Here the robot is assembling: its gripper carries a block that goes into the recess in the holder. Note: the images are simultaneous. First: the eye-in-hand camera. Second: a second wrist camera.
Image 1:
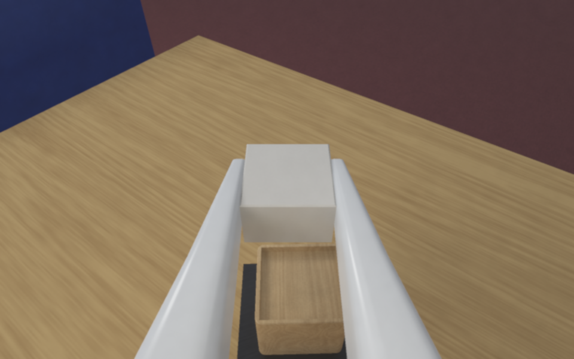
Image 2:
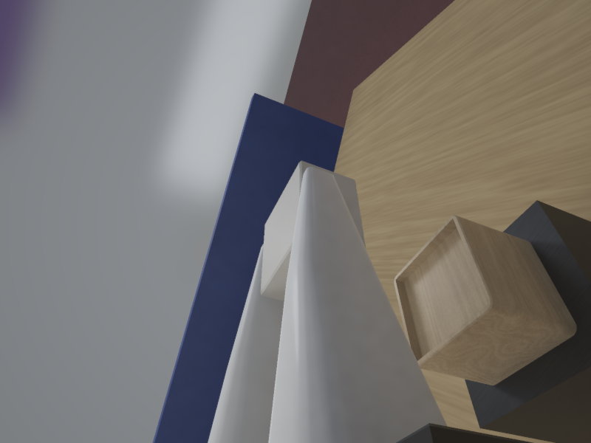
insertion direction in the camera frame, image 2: [0.92, 0.29, 0.28]

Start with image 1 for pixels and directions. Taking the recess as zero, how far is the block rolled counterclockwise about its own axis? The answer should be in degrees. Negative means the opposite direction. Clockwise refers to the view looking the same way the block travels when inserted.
-1

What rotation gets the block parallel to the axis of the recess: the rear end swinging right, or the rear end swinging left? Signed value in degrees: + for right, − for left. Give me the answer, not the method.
0
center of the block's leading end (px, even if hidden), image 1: (288, 209)
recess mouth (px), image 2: (433, 289)
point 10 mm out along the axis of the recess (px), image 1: (300, 267)
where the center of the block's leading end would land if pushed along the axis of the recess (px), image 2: (416, 268)
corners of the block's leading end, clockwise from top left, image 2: (355, 182), (366, 250), (319, 307), (315, 240)
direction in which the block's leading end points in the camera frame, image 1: [0.00, 0.71, 0.70]
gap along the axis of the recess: 32.1 mm
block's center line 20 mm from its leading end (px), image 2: (283, 227)
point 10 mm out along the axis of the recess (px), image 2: (408, 282)

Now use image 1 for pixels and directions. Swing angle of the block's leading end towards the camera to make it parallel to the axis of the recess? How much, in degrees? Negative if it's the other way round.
0
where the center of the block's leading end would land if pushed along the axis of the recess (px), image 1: (288, 254)
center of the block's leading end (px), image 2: (337, 244)

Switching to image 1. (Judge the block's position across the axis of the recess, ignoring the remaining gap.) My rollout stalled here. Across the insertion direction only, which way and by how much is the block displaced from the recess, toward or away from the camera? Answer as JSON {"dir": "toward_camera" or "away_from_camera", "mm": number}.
{"dir": "away_from_camera", "mm": 12.9}

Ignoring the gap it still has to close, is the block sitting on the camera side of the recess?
No
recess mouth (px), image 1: (300, 280)

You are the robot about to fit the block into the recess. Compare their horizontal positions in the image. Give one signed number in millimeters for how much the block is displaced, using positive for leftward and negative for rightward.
+5.8 mm

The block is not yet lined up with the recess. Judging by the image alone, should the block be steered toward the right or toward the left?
Toward the right

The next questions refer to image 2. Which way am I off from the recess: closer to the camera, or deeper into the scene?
Deeper into the scene.

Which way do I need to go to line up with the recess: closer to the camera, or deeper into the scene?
Closer to the camera.

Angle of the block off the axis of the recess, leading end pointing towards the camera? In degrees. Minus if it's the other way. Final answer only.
0
